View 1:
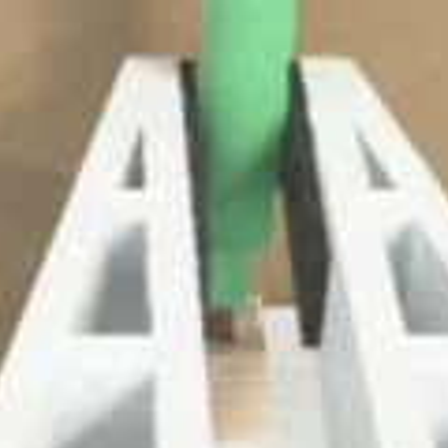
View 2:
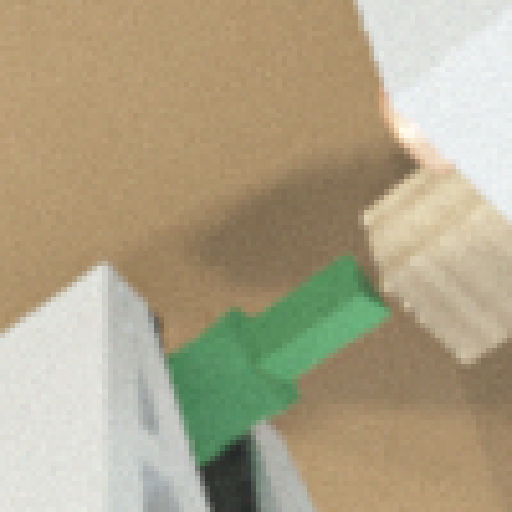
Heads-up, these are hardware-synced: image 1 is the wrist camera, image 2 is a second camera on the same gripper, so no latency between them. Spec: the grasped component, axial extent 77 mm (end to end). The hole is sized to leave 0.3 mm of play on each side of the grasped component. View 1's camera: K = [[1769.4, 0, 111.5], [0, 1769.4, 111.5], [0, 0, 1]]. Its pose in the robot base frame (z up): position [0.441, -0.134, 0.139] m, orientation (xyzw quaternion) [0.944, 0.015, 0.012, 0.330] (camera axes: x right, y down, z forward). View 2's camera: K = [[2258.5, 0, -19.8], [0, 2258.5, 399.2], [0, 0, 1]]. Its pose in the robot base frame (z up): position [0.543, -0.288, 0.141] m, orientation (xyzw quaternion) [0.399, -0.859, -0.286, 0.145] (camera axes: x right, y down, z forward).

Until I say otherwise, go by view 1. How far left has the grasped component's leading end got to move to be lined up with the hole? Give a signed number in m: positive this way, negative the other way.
0.001
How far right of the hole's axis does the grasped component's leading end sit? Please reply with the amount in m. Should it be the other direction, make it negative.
0.001
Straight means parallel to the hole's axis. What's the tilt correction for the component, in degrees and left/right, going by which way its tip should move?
4° right
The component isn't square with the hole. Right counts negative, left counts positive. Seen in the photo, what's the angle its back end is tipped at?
-4°
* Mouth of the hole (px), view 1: (215, 325)
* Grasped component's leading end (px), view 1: (228, 295)
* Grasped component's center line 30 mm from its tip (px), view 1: (246, 44)
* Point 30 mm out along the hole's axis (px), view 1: (209, 81)
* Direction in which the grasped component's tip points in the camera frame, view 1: [-0.01, 0.79, 0.61]
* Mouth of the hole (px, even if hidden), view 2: (413, 290)
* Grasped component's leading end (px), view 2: (368, 286)
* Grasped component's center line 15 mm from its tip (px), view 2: (192, 403)
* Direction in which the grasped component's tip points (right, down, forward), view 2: [0.75, -0.52, -0.40]
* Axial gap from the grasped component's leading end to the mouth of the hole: 0.002 m
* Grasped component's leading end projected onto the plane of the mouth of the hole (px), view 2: (396, 265)
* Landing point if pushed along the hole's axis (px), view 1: (228, 313)
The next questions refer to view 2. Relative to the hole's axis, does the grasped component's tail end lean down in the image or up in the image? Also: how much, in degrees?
Up, 3 degrees
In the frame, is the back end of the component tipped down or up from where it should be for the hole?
up
